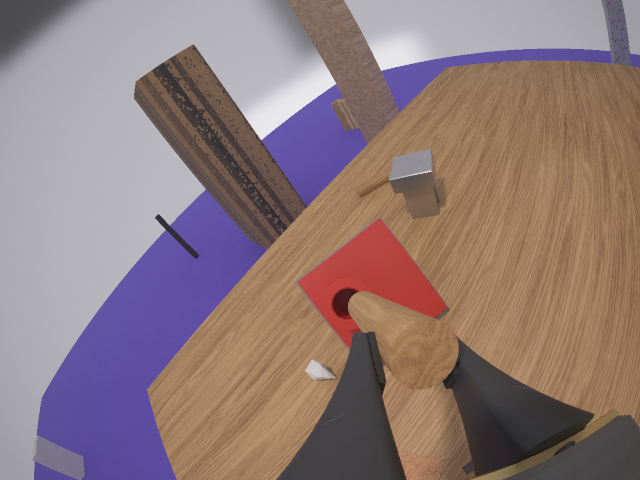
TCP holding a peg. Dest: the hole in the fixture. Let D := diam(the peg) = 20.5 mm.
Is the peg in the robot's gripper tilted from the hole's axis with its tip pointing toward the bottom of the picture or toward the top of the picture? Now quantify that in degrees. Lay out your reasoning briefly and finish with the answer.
Tip at (363, 306)
50 mm back along its center line: (379, 319)
If it were straight, that would be at (376, 317)
The difference has a component of 1.5 px toward the bottom of the picture
At about 2.04 px/mm, that's 1.5 / 2.04 = 0.7 mm
Its rear end leans asin(0.7 / 50) = 1° that way, so its tip points toward the top of the picture
=> up, 1°
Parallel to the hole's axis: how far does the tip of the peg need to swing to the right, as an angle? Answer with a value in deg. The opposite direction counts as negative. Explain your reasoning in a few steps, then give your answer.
Tip at (363, 306)
50 mm back along its center line: (379, 319)
If it were straight, that would be at (376, 317)
The difference has a component of 3.2 px to the right
At about 2.05 px/mm, that's 3.2 / 2.05 = 1.6 mm
Its rear end leans asin(1.6 / 50) = 2° that way, so its tip points to the left
=> 2
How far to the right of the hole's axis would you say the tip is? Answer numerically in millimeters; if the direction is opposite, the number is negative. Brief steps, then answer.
Tip at (363, 306), hole at (348, 304)
Gap along the axis ≈ 23.5 mm
Pushed straight in, it lands at (359, 303)
Its miss has a component of 10.9 px to the right
Scale that way ≈ 1.35 px/mm
Offset = 10.9 / 1.35 = 8.1 mm
=> 8.1
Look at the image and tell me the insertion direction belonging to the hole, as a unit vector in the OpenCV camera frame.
[0.03, 0.13, 0.99]
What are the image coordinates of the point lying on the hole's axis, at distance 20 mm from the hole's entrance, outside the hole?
(350, 307)
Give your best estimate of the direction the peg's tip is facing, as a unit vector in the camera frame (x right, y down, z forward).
[0.00, 0.11, 0.99]
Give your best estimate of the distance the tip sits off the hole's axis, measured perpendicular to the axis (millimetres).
8.1 mm
